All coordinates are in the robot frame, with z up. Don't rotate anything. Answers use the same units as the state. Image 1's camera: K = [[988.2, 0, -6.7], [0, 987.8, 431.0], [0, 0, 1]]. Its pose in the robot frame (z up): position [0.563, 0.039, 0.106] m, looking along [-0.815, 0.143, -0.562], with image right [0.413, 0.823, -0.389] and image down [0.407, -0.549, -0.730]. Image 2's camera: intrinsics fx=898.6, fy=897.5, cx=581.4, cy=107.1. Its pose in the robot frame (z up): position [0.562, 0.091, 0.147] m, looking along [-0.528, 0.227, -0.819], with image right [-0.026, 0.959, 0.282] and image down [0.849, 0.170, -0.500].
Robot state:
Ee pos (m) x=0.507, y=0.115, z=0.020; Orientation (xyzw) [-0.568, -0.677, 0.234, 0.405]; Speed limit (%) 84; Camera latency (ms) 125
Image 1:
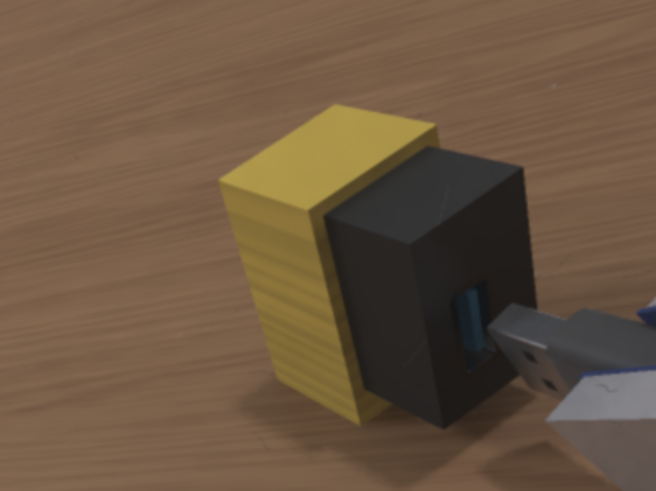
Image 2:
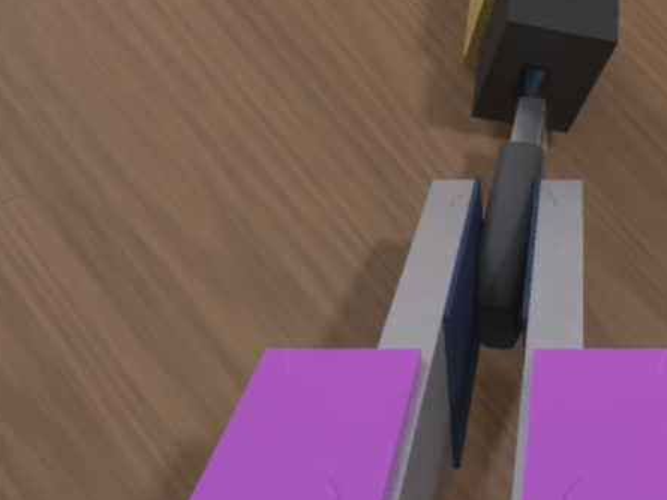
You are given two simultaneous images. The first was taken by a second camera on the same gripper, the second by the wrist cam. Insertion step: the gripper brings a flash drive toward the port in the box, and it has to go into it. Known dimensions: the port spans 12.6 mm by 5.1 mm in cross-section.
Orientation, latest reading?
[-0.568, -0.677, 0.234, 0.405]

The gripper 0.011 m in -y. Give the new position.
x=0.507, y=0.104, z=0.020
